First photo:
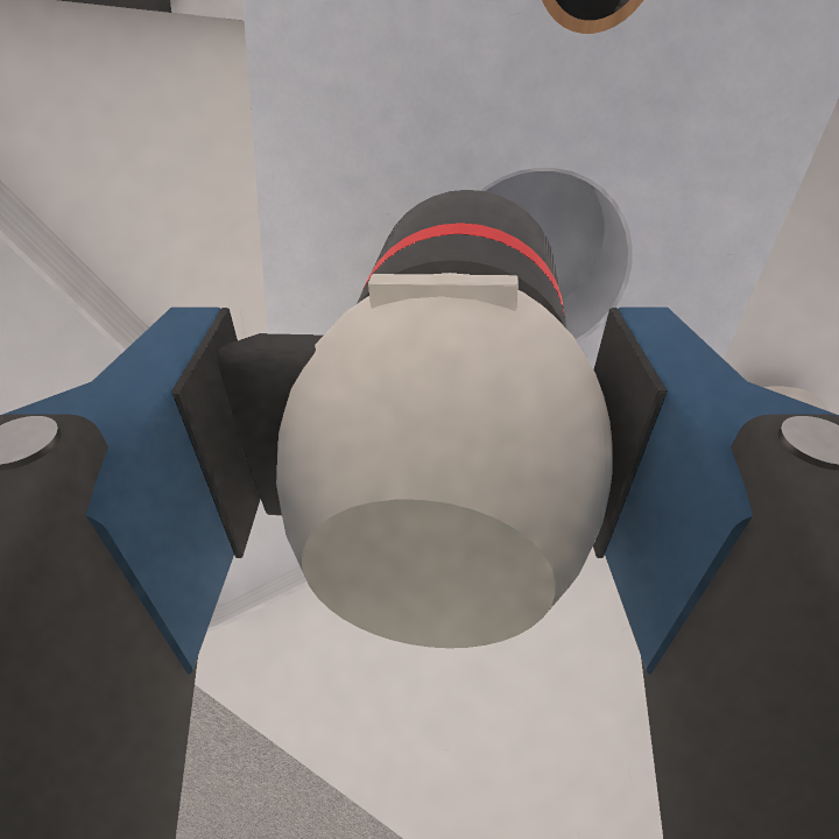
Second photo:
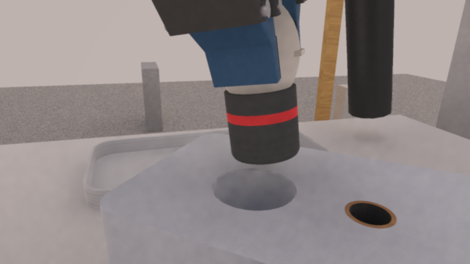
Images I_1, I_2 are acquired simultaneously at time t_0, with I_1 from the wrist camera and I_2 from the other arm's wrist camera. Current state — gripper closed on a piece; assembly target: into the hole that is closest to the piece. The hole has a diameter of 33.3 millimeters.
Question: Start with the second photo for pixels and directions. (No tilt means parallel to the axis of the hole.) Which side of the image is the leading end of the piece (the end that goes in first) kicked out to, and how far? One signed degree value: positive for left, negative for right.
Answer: -8°
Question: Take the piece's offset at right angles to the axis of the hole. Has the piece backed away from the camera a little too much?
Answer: Yes
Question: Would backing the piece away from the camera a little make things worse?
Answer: Yes
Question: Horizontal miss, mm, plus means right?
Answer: 4.2 mm
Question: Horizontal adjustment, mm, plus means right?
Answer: -4.2 mm
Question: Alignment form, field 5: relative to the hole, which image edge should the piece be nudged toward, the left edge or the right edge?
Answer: Left edge
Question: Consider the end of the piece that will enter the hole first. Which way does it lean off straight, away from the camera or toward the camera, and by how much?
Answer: Toward the camera, 2°
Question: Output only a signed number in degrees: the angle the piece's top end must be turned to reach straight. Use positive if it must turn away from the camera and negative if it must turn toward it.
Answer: -2
